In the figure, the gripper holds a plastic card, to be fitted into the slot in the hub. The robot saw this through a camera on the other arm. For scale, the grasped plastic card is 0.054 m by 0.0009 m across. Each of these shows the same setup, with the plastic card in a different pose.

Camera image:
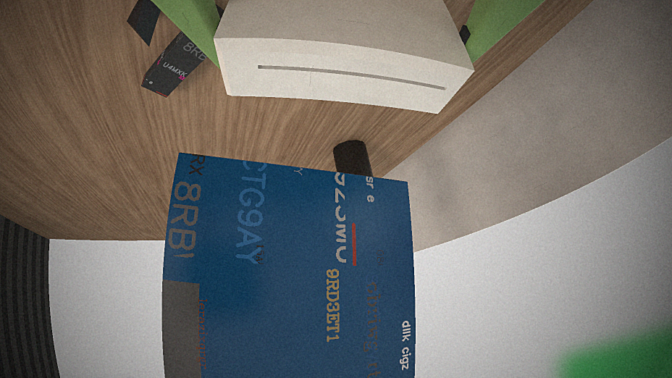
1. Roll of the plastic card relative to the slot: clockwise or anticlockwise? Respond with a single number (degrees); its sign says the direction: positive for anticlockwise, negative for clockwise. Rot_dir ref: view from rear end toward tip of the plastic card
-12
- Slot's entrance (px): x=359, y=74

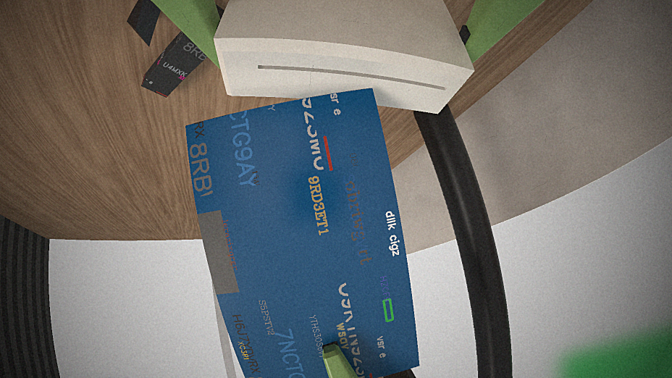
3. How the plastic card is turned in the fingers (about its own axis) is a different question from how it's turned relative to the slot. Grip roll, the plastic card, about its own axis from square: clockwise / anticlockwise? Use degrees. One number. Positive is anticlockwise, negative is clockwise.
0
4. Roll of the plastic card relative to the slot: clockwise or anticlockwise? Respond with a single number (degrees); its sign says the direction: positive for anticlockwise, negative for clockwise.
7
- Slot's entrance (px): x=359, y=74

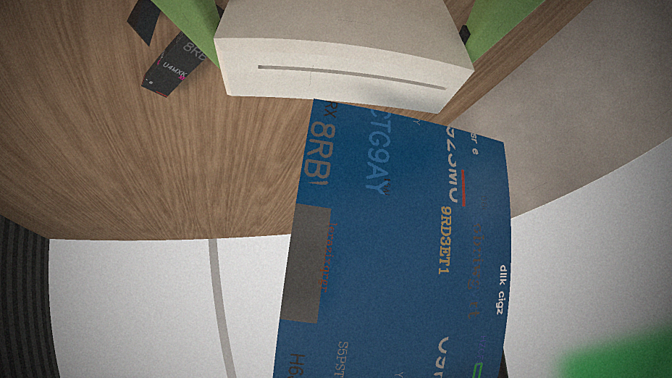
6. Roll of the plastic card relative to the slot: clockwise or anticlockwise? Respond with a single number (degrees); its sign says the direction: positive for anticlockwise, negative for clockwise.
1
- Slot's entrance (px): x=359, y=74
